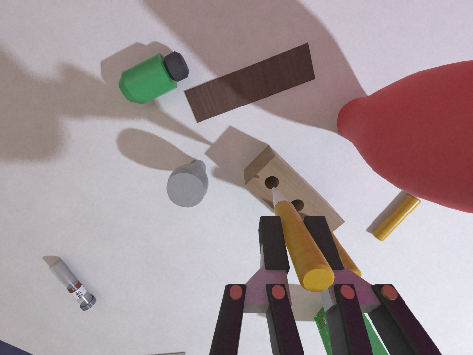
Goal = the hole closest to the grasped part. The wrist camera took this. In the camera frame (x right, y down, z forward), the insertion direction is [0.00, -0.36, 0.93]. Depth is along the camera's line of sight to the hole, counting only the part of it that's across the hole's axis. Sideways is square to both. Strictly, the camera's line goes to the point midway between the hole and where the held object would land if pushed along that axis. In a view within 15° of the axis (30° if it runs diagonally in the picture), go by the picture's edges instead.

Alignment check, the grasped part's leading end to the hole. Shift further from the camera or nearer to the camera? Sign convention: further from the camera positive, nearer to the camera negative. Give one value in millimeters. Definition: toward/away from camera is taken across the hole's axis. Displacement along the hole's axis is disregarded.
0
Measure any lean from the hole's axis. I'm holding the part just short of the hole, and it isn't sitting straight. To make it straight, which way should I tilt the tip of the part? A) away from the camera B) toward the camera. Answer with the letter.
B
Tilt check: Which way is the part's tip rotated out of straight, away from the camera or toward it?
The tip is rotated 4° away from the camera.
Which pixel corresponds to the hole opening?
(271, 182)
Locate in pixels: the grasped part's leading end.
(274, 188)
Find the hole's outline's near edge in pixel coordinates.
(269, 176)
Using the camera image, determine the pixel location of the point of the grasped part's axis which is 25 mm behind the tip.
(280, 202)
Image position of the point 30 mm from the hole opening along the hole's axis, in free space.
(278, 200)
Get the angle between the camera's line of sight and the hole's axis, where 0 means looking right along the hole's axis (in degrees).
24
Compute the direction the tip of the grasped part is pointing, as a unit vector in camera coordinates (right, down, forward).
[0.01, -0.28, 0.96]
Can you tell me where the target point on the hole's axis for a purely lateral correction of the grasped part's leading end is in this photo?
(274, 188)
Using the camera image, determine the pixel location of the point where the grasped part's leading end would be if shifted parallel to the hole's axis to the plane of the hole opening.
(271, 182)
